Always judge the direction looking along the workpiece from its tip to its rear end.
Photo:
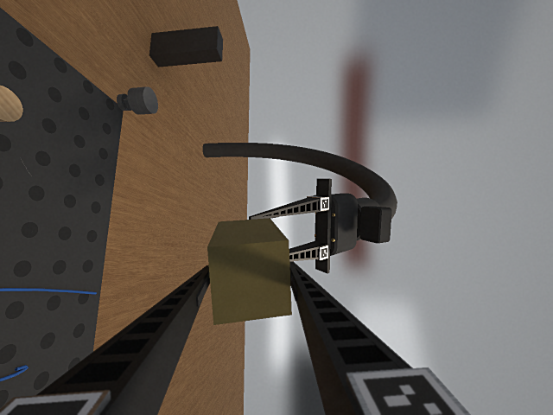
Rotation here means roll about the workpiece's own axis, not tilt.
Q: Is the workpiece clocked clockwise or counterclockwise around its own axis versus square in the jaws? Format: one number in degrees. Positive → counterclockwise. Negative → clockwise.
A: -1
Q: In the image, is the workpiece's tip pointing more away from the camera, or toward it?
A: away
